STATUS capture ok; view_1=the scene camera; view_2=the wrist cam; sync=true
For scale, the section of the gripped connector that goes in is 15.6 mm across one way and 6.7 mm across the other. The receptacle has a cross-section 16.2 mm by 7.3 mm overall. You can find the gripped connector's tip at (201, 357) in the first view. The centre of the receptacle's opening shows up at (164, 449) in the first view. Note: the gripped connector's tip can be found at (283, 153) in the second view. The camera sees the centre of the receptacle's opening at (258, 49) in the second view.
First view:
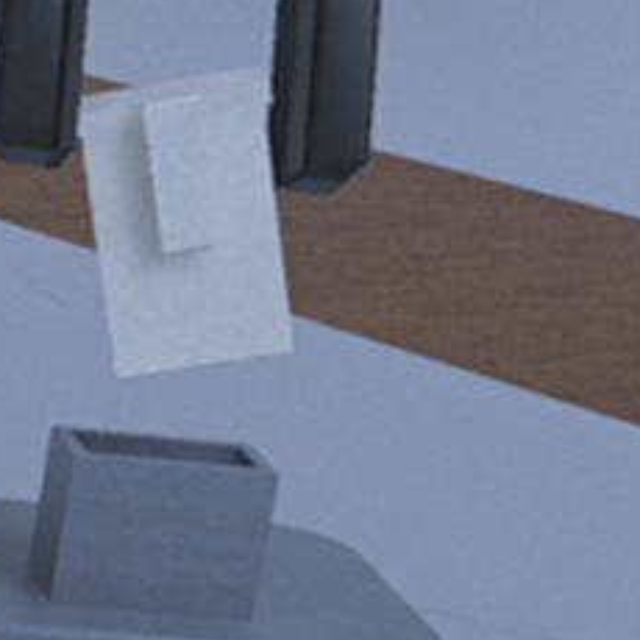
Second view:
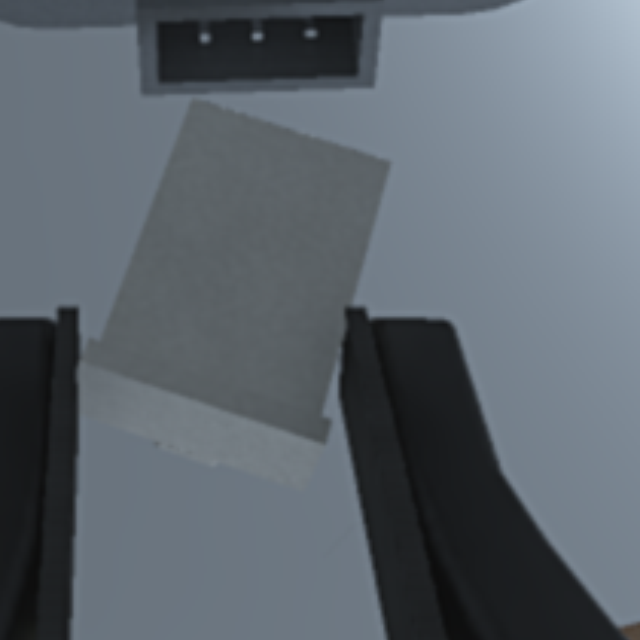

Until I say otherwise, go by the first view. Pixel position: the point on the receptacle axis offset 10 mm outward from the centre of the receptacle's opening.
(183, 344)
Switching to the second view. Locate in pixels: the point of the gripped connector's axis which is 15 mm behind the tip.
(232, 310)
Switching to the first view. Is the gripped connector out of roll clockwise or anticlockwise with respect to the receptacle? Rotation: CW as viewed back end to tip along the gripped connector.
Clockwise
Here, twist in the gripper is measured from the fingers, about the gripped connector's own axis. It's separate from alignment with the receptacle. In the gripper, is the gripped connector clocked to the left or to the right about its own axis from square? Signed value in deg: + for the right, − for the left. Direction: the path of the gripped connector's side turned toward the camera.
-7
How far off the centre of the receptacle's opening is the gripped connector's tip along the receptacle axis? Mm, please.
9.3 mm
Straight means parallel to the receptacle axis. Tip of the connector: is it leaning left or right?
Right.
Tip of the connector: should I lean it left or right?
Left.
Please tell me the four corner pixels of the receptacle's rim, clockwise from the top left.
(69, 430), (239, 446), (260, 468), (86, 452)
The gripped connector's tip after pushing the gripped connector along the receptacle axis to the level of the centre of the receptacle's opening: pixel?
(183, 455)
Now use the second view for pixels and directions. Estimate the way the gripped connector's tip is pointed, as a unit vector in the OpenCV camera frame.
[0.30, -0.76, 0.58]
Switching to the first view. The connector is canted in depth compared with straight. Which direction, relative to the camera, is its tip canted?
Away from the camera
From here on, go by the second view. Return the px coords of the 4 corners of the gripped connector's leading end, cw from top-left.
(193, 94), (392, 159), (371, 209), (180, 147)
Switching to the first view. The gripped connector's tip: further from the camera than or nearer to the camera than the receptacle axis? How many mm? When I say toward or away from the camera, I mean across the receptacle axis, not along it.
1.1 mm nearer
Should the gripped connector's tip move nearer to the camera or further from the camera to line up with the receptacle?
Further
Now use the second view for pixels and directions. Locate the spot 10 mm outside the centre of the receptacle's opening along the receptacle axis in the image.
(265, 147)
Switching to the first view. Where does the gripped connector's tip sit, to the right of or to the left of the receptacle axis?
Right
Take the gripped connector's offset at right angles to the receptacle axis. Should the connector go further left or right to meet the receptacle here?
left
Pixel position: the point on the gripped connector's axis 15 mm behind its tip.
(180, 198)
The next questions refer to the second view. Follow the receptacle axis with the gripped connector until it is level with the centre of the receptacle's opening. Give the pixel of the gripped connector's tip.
(276, 62)
